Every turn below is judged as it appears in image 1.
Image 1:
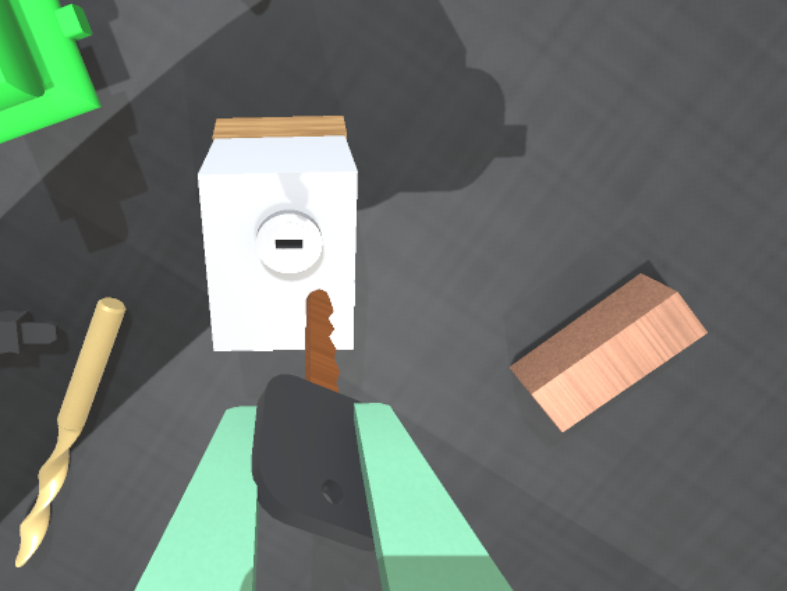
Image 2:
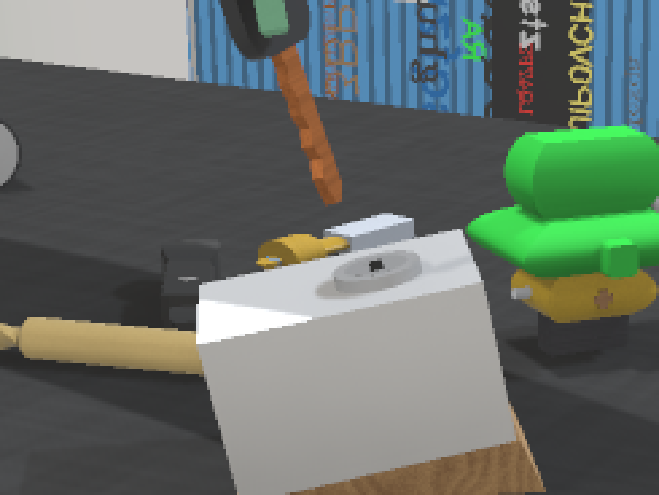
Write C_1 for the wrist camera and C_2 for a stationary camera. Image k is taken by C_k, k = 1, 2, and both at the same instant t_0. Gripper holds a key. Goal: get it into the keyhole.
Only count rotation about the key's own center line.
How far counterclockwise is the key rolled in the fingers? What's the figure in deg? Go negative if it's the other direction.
-27.8
